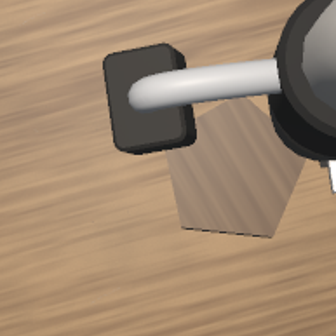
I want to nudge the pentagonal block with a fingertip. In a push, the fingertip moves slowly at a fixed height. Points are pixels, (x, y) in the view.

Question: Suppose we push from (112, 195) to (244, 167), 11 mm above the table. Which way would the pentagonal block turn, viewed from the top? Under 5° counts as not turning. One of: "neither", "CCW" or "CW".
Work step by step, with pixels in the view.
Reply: In the view, it goes mostly right.
The center of mass is at (232, 170).
The push's line passes through the center of mass.
Pushing right, through the center of mass, slides it with almost no turn.
Answer: neither
